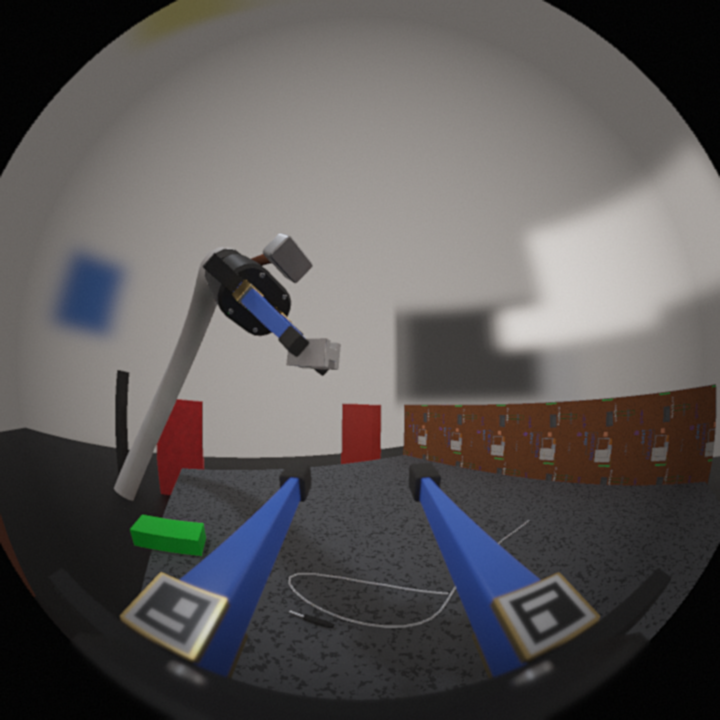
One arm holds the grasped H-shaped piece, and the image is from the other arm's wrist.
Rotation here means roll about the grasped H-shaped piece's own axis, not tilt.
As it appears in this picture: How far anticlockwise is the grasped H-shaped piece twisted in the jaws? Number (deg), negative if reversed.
16
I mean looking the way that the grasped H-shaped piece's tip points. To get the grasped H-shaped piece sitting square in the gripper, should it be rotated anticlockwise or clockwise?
anticlockwise
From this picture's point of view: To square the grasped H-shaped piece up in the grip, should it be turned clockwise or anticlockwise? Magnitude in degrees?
16° clockwise
